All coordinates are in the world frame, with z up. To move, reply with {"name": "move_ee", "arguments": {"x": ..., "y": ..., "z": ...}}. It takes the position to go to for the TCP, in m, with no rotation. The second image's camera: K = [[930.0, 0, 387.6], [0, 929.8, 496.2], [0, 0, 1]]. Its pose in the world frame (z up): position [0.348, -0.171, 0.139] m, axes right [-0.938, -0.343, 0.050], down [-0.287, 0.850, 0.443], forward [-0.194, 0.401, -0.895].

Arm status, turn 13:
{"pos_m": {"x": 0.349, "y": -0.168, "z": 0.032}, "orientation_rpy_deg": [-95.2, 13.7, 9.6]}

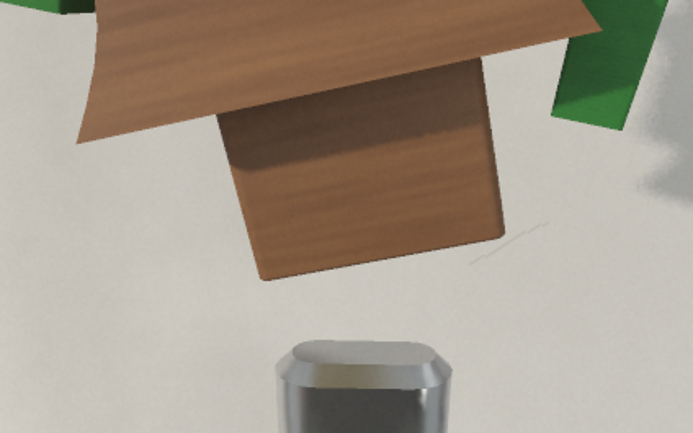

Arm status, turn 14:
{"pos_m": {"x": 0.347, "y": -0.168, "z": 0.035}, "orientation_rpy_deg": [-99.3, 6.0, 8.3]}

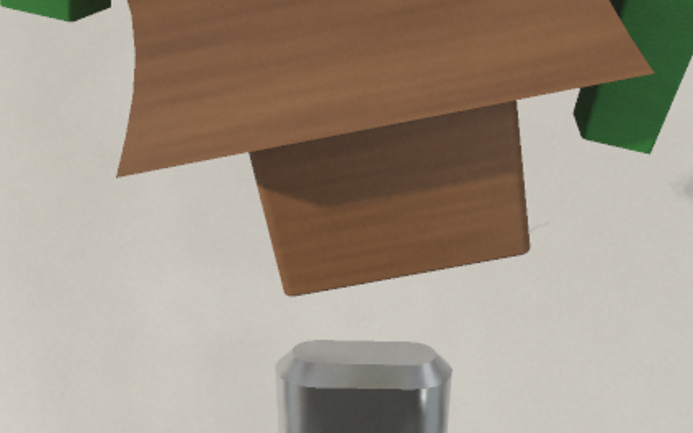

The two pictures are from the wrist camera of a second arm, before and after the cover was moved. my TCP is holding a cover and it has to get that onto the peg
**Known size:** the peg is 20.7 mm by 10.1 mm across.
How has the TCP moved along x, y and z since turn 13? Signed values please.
{"x": -0.002, "y": 0.000, "z": 0.003}
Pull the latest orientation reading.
[-99.3, 6.0, 8.3]
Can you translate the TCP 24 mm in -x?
{"name": "move_ee", "arguments": {"x": 0.323, "y": -0.168, "z": 0.035}}
